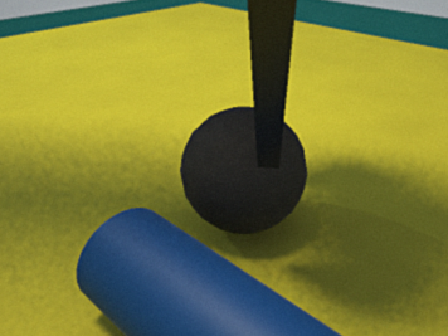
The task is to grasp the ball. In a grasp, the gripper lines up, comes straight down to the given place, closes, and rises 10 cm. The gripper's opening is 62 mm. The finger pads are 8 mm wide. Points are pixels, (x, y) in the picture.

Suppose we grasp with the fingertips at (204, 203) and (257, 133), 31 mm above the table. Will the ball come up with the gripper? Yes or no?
Yes
